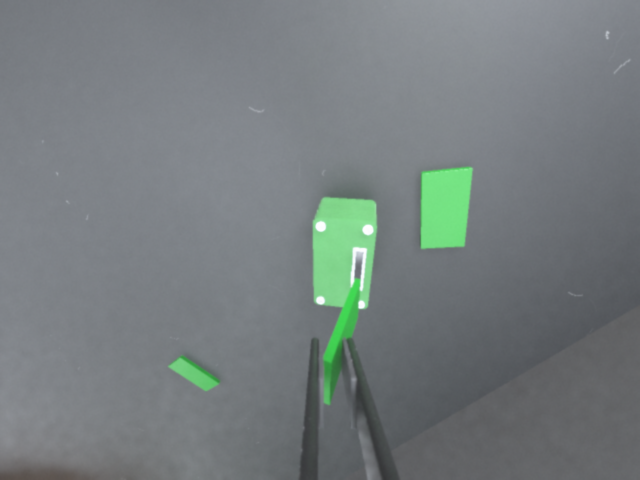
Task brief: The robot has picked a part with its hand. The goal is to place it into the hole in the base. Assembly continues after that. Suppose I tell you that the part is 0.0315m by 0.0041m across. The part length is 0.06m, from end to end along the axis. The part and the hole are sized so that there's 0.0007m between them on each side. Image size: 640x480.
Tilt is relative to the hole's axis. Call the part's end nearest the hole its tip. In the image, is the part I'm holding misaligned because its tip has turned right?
Yes
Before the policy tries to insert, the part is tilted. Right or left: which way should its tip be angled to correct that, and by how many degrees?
Left, 10.8 degrees
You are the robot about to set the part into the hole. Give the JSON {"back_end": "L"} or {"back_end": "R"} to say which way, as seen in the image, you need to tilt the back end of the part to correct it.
{"back_end": "R"}
